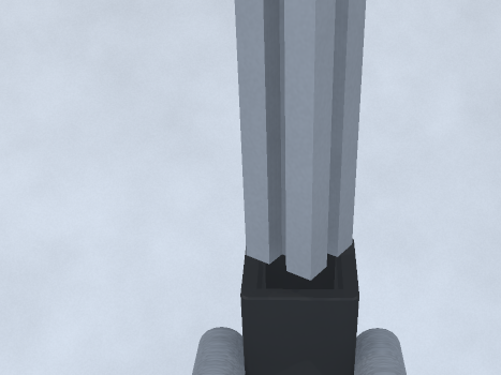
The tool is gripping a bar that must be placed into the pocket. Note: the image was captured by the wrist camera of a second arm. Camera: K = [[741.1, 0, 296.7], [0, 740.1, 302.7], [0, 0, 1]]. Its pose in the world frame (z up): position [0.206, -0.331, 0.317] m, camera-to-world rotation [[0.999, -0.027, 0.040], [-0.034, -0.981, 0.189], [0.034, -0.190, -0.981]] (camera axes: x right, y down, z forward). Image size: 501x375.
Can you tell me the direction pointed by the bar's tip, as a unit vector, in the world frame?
[0.00, -0.66, -0.75]
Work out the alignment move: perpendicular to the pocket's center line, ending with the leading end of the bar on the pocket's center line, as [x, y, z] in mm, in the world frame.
[0.6, 6.8, -6.0]
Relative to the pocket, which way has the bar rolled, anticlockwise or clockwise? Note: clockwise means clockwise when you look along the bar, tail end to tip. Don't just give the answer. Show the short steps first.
Across its tip, its midline runs from [268, 237] to [332, 261]
Matched to the pocket, that would run from [261, 249] to [337, 249]
So it's rolled about 34° clockwise
So: Clockwise
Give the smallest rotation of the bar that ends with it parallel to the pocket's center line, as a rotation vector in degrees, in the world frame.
[0, 0, 0]
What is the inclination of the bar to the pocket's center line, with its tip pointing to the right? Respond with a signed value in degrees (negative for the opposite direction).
0
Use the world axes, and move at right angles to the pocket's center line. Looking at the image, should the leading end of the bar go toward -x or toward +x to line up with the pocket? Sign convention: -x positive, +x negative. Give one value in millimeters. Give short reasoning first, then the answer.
Move to the right ≈ 0.1 mm, along [1.00, -0.04, 0.04]
Move away from the viewer ≈ 9.1 mm, along [0.06, 0.75, -0.66]
x: 0.1 × 1.0 + 9.1 × 0.06 = 0.6 mm
So: -0.6
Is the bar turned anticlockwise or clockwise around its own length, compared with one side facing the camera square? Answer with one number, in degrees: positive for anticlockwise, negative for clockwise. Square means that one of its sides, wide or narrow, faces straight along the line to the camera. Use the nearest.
-34
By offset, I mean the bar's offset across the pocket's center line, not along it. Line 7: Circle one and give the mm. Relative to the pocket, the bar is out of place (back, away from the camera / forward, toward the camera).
Forward, toward the camera, 9.1 mm
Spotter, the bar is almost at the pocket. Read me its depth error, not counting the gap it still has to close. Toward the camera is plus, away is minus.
+9.1 mm
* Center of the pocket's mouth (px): [300, 264]
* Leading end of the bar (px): [299, 249]
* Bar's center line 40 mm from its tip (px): [301, 45]
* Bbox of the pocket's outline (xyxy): [261, 244, 338, 286]
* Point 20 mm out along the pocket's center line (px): [300, 181]
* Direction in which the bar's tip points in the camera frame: [0.00, 0.79, 0.61]
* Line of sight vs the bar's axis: 57°
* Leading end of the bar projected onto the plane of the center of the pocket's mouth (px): [299, 289]
